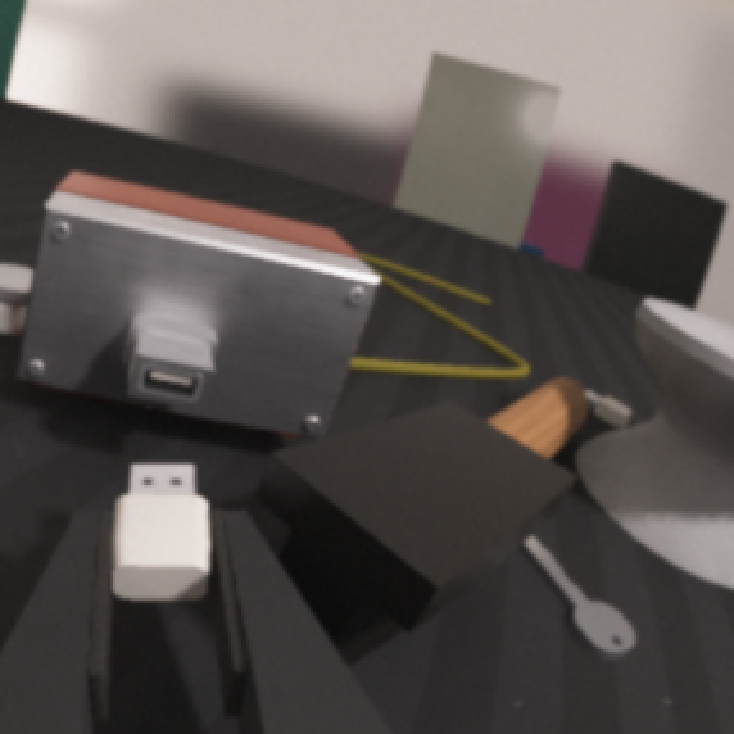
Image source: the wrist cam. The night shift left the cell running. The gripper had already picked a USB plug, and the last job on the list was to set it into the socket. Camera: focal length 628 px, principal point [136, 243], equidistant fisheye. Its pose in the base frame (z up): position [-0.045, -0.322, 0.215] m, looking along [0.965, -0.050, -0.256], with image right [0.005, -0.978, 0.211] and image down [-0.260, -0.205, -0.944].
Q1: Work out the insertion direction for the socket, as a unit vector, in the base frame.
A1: [1.00, -0.04, 0.00]
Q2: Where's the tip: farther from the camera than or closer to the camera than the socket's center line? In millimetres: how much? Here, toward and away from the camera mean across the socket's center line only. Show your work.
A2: Tip at [162, 472], socket at [170, 383]
Gap along the axis ≈ 30.1 mm
Pushed straight in, it lands at [163, 400]
Its miss has a component of 17.1 px farther from the camera
Scale that way ≈ 3.69 px/mm
Offset = 17.1 / 3.69 = 4.6 mm
So: Farther, 4.6 mm
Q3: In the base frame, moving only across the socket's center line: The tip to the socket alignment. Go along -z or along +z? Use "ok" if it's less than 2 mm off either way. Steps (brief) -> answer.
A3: Move right ≈ 1.7 mm, along [-0.04, -0.97, 0.23]
Move farther from the camera ≈ -4.6 mm, along [-0.01, -0.23, -0.97]
z: 1.7 × 0.23 + -4.6 × -0.97 = 4.9 mm
So: +z
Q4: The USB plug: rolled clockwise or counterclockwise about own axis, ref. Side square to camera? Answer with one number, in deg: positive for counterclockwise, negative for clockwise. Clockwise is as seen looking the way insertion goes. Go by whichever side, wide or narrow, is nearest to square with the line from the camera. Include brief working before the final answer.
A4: Across its tip, its midline runs from [131, 472] to [192, 473]
Square to the camera, that would run from [131, 472] to [192, 472]
So it's rolled about 0°
So: 0
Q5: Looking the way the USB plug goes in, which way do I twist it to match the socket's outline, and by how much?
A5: Clockwise, 12°
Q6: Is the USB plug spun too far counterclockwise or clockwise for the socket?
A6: Counterclockwise
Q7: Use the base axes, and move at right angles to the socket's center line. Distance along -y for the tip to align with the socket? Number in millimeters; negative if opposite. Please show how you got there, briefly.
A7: Move right ≈ 1.7 mm, along [-0.04, -0.97, 0.23]
Move farther from the camera ≈ -4.6 mm, along [-0.01, -0.23, -0.97]
y: 1.7 × -0.97 + -4.6 × -0.23 = -0.6 mm
So: 0.6
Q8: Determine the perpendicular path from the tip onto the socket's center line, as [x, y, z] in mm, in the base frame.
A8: [0.0, -0.6, 4.9]
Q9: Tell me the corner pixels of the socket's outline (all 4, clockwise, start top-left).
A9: [146, 367], [199, 378], [193, 397], [141, 387]
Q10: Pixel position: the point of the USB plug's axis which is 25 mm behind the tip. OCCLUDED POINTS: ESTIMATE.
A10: [160, 563]
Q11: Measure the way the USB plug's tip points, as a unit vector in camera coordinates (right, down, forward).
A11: [0.05, -0.29, 0.95]
